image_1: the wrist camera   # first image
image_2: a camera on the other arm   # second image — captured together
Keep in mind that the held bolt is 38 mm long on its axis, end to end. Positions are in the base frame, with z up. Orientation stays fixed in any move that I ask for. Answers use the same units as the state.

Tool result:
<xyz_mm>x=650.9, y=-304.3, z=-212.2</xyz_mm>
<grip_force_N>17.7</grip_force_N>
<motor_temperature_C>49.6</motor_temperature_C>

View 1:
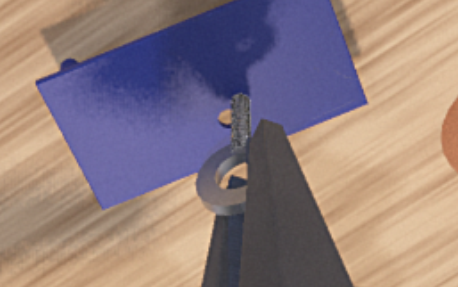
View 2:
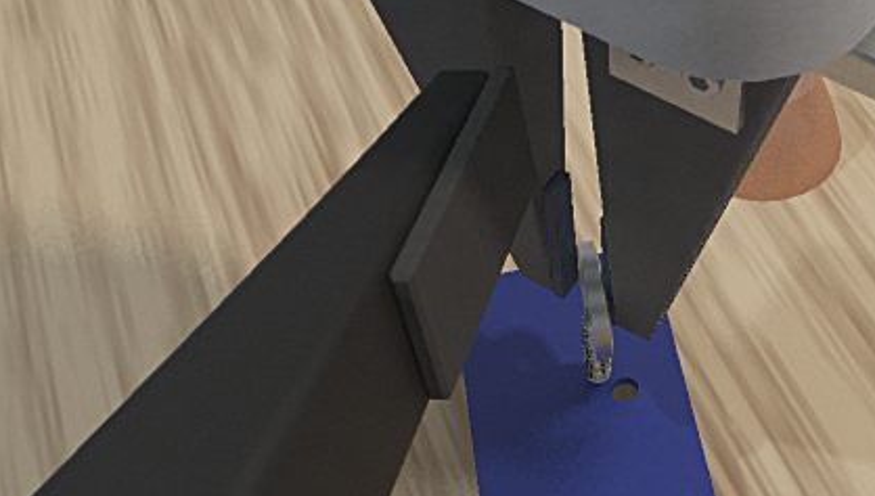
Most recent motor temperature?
49.6 C
